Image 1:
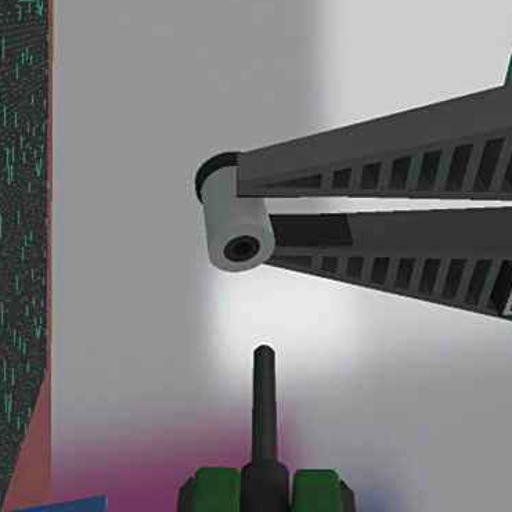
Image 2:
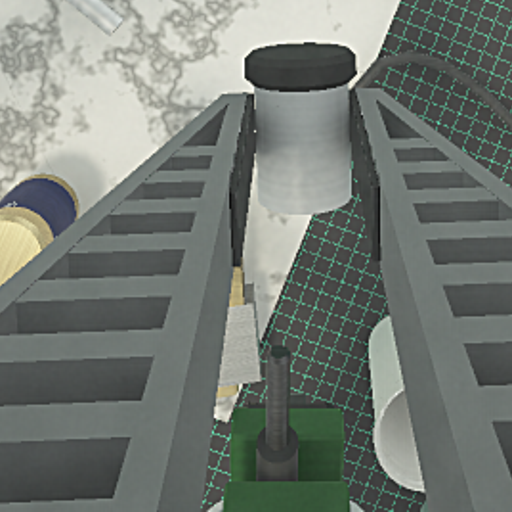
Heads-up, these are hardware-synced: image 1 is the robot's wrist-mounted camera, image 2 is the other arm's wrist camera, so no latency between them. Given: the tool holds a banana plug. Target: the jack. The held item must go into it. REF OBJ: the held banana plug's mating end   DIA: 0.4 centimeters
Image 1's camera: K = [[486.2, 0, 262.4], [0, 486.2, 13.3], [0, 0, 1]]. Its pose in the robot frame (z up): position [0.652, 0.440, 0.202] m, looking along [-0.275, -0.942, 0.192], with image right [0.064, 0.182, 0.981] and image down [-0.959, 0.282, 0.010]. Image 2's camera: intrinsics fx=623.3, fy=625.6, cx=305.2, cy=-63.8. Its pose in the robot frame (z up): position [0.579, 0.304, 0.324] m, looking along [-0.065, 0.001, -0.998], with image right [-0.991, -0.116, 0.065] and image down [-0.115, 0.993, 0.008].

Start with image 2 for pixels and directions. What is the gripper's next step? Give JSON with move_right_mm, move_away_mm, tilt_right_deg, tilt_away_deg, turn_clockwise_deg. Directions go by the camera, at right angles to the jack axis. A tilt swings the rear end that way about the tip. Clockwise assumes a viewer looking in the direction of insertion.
{"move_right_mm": 5.1, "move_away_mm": -0.3, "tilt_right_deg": 2, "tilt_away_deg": -11, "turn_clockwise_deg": 0}
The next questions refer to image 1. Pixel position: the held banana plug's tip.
(264, 349)
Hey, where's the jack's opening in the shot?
(242, 248)
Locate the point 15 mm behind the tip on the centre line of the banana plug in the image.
(264, 448)
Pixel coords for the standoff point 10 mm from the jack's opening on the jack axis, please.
(249, 288)
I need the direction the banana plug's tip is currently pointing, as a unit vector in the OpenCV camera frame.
[0.00, -0.38, 0.93]
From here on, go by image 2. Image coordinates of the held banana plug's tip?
(278, 351)
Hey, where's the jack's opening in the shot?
(304, 194)
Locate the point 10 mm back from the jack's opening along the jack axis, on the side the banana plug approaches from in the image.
(306, 254)
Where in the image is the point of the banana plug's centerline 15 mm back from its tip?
(277, 427)
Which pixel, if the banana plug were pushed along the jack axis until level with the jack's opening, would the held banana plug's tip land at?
(274, 195)
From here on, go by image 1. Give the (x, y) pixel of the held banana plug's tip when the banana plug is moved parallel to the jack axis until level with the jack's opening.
(241, 233)
